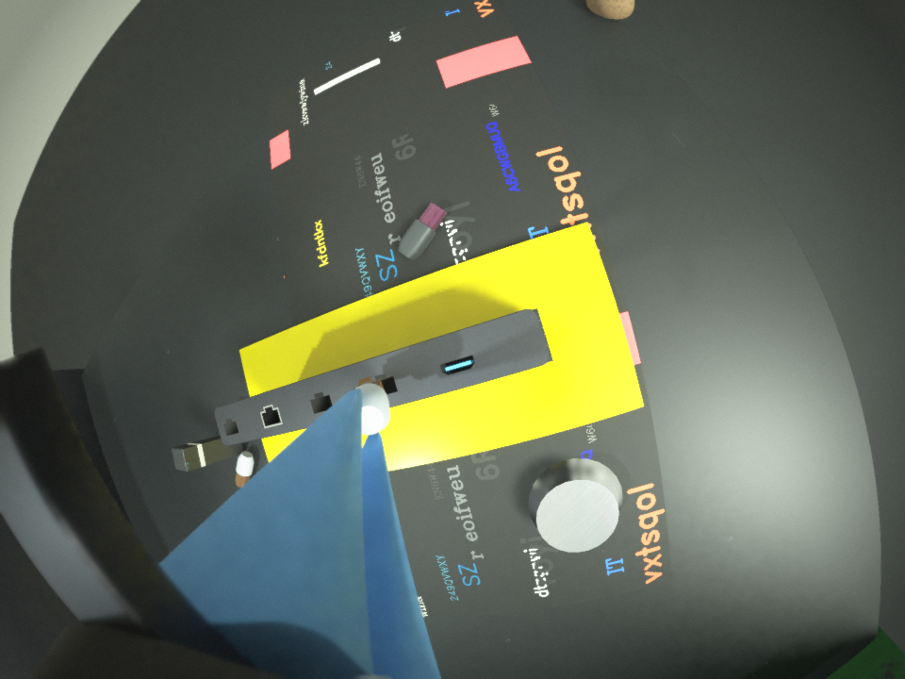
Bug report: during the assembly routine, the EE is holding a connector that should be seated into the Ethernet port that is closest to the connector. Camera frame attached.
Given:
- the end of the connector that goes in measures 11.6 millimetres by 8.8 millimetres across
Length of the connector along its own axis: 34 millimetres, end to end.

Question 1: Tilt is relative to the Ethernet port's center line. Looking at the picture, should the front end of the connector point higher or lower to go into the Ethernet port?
lower
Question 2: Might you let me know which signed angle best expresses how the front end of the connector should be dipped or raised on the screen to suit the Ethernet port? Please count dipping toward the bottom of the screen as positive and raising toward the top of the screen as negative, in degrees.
+17°
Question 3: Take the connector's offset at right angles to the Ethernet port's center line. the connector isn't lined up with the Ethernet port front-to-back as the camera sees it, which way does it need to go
forward, toward the camera
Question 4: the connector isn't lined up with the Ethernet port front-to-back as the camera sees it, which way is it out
back, away from the camera
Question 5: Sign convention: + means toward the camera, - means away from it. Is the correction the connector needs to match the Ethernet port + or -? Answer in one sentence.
The correction is +.
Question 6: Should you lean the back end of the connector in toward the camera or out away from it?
away
